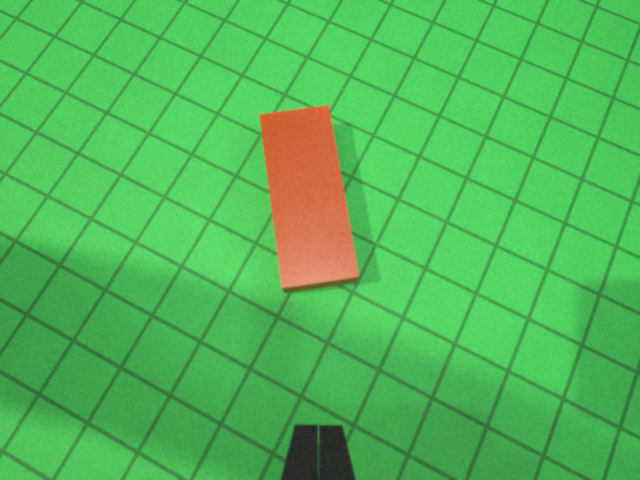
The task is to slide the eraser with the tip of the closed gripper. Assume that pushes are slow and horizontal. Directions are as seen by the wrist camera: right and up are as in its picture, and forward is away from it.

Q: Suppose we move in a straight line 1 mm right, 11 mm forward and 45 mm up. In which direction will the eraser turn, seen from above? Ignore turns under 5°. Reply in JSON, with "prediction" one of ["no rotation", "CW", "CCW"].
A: {"prediction": "no rotation"}

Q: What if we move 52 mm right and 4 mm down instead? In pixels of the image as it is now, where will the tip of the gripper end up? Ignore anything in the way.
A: (510, 457)

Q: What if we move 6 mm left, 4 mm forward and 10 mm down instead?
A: (295, 472)
